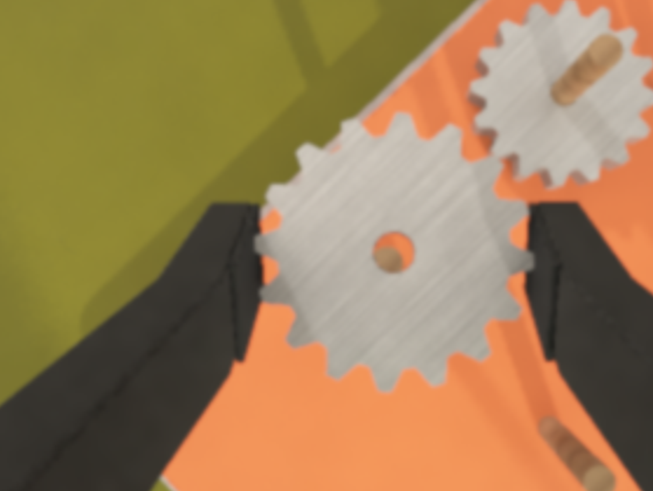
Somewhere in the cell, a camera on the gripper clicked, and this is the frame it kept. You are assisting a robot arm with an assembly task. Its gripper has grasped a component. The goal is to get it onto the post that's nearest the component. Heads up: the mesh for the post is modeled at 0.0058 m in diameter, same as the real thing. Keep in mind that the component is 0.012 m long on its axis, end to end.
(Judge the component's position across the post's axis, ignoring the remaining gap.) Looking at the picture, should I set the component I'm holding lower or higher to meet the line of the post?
lower

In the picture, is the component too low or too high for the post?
It's too high in the picture.

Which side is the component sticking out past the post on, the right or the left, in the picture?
right

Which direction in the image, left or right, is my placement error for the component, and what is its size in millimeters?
Right, 1.2 mm
